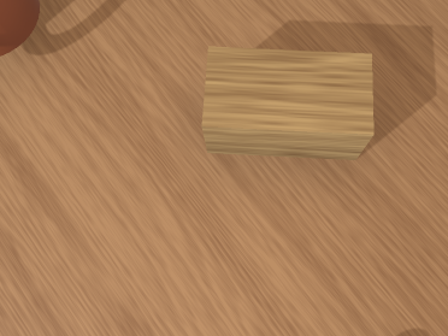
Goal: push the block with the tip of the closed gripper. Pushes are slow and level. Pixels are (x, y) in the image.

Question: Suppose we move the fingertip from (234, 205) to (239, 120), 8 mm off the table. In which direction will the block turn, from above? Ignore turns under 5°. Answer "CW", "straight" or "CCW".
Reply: CW
